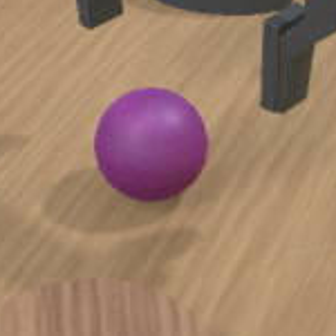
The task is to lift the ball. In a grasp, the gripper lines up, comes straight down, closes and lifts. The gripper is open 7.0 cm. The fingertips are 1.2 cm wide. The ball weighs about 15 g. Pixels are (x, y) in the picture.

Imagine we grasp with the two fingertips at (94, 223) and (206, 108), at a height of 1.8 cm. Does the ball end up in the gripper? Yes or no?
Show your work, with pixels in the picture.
Way in: clear.
The fingers overlap it by 1.9 cm from their tips.
Width at the pads: 3.6 cm
Once gripped, the pads press on it about 5° from head-on.
Weight: about 15 g
Center of mass: (151, 144), 0.5 cm horizontally from the middle of where it's gripped
The pads can hold that.
Answer: Yes
